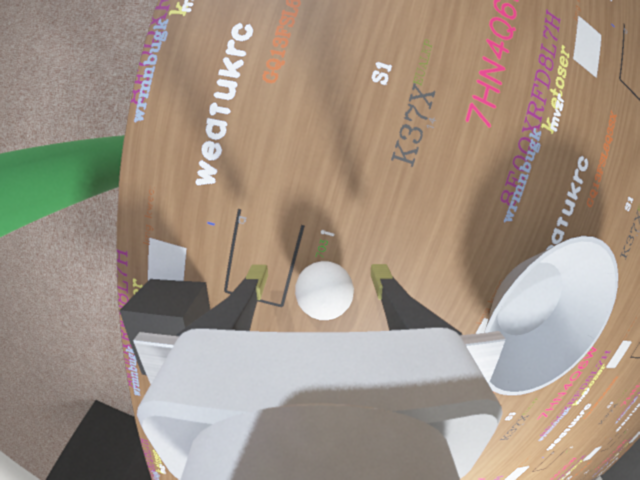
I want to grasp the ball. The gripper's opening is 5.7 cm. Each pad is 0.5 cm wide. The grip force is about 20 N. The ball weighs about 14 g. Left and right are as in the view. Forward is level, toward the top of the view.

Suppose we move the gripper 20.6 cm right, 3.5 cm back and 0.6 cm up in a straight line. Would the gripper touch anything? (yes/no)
yes
